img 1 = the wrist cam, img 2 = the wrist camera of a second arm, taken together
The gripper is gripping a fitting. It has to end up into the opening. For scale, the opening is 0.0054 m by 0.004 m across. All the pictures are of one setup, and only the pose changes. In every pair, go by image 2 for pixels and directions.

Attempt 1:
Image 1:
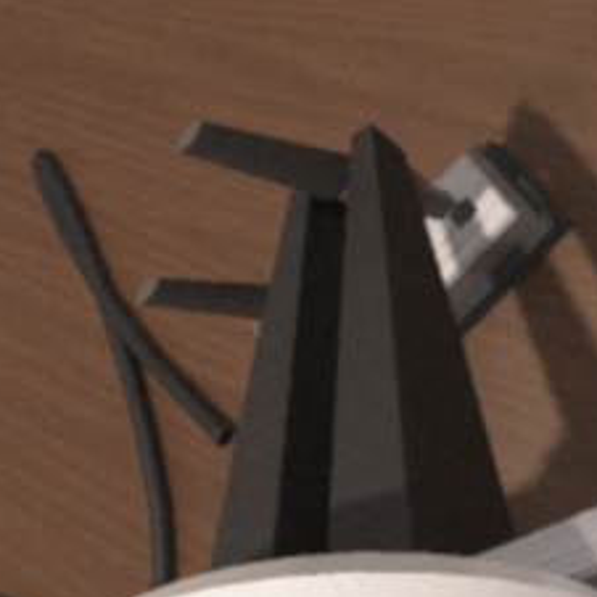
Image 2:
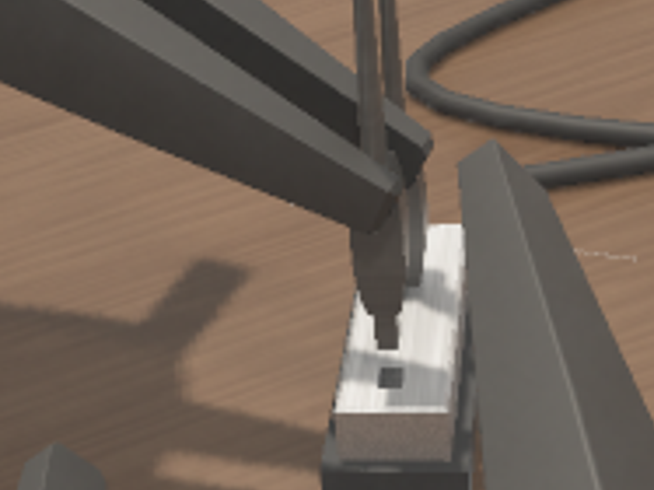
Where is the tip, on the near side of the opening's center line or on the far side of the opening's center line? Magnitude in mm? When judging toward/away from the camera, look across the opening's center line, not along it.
Near side, 0.3 mm
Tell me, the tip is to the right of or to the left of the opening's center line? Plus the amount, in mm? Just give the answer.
0.0 mm
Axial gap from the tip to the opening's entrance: 7.0 mm

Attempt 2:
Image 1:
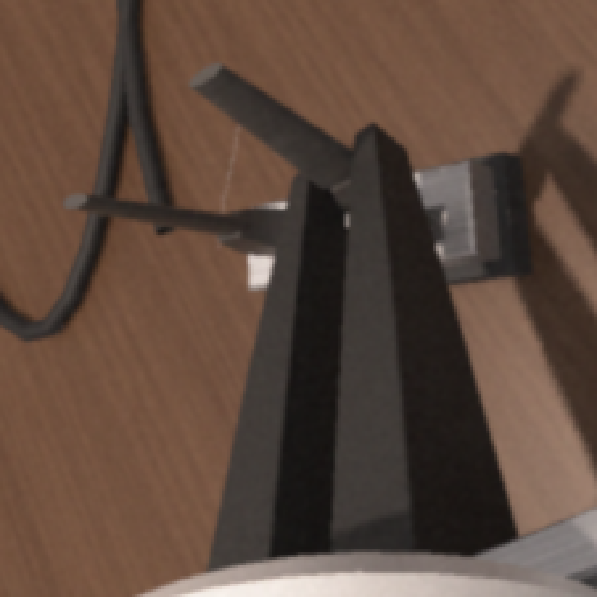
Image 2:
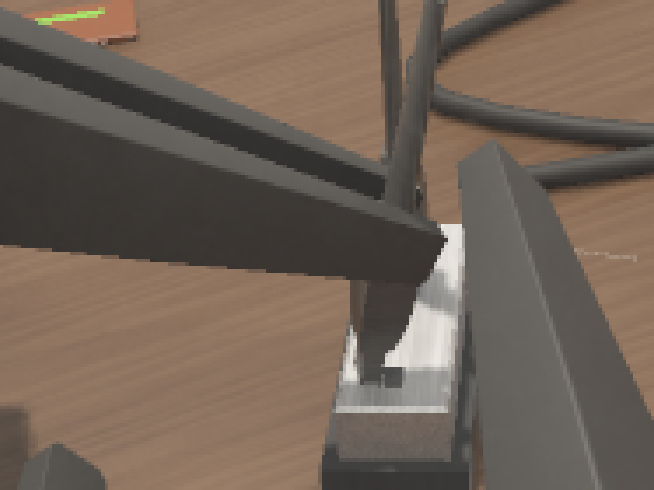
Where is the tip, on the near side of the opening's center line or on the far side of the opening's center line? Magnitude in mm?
Far side, 0.6 mm
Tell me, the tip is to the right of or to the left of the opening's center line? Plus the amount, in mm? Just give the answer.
Left, 3.7 mm
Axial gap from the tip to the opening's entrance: 0.8 mm

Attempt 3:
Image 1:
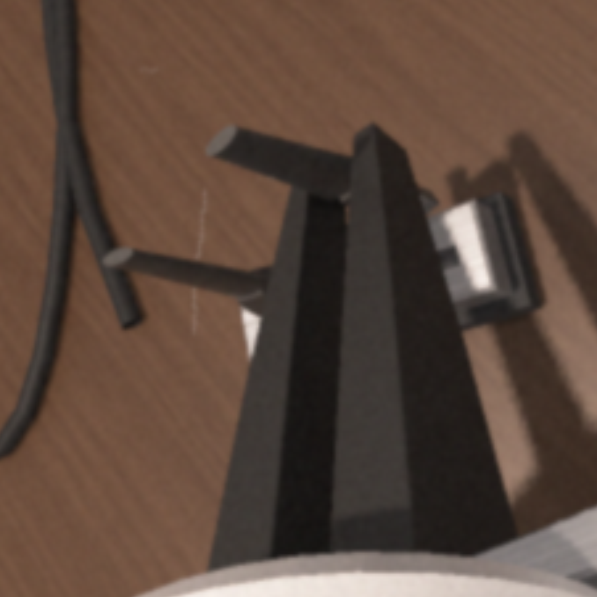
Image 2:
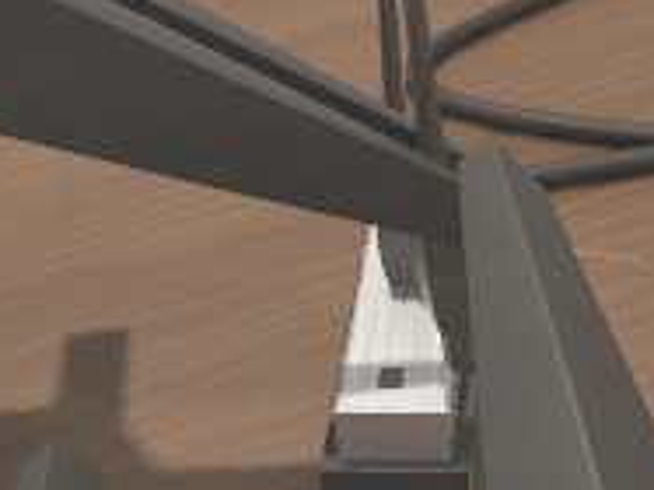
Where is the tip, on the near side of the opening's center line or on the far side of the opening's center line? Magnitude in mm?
Near side, 1.0 mm
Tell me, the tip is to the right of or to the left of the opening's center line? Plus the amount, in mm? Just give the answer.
Right, 10.2 mm
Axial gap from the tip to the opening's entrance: 2.9 mm

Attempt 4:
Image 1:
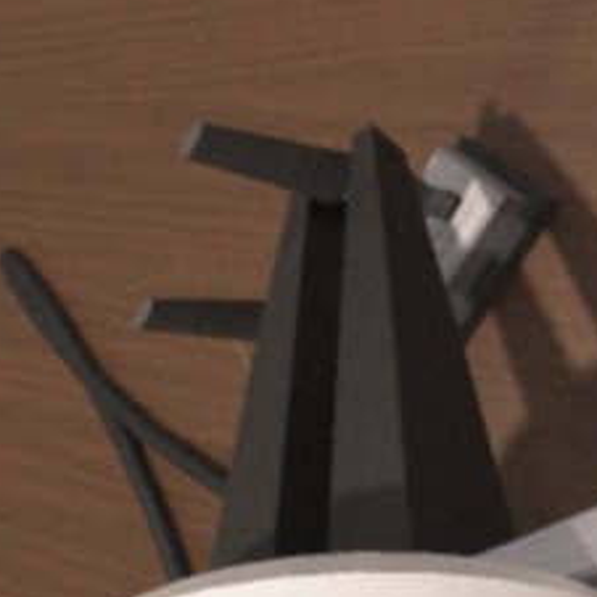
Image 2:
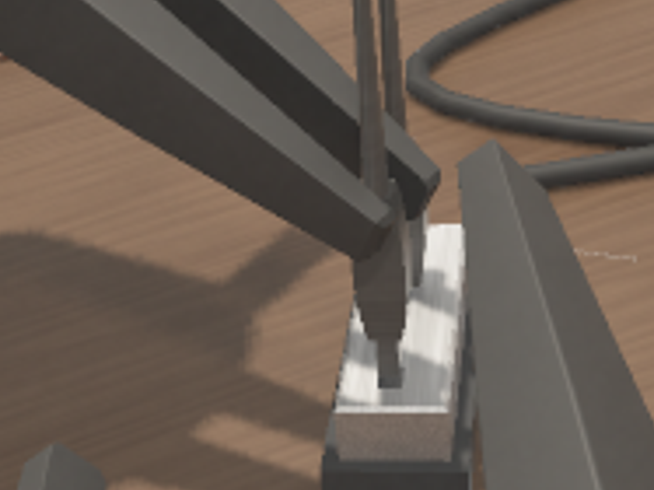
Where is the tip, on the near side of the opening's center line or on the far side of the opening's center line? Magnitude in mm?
0.0 mm
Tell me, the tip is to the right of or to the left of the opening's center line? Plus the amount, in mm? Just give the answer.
0.0 mm
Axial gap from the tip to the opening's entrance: 2.1 mm

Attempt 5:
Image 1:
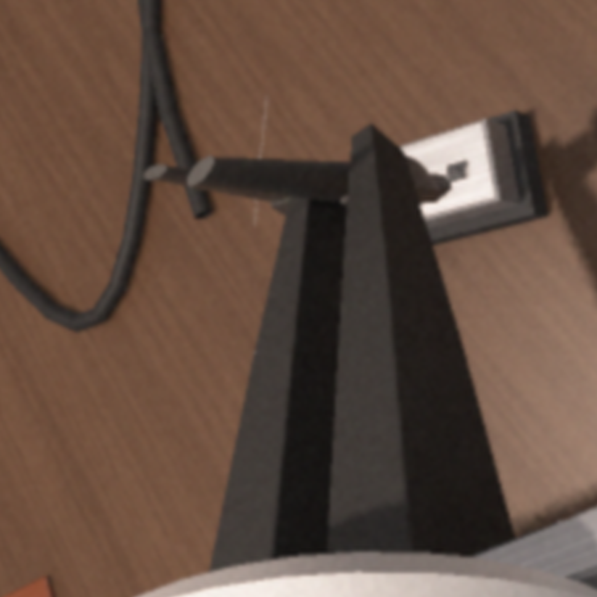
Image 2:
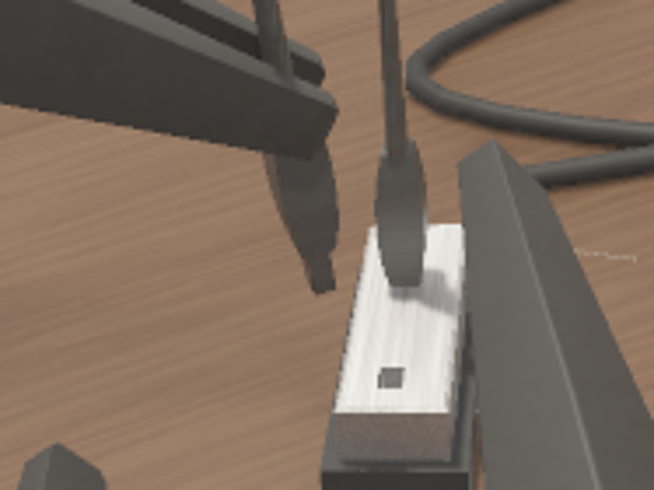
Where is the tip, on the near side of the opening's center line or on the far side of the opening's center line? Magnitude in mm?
Near side, 5.7 mm
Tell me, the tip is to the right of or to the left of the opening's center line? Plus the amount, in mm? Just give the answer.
Left, 9.0 mm
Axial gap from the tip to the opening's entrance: 21.8 mm

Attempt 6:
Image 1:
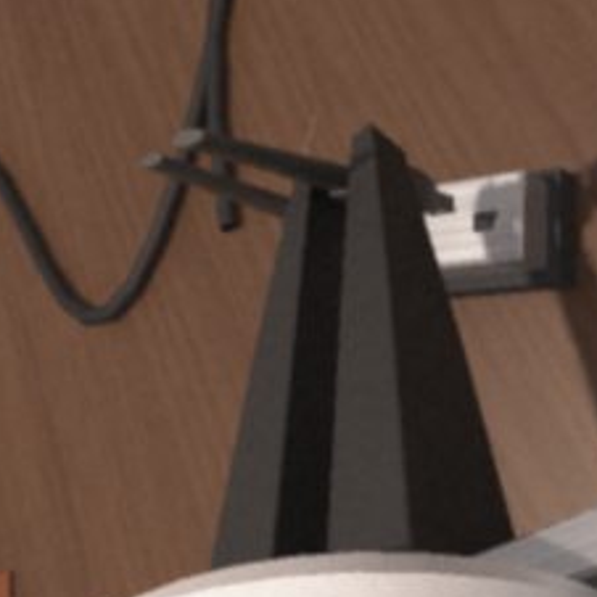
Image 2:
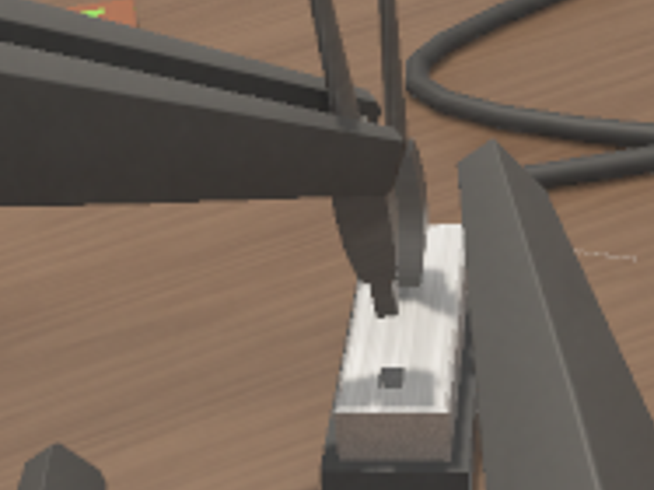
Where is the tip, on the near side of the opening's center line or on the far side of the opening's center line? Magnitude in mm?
Far side, 1.4 mm
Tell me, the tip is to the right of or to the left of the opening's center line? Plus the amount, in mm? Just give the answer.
Right, 0.4 mm
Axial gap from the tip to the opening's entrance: 11.9 mm
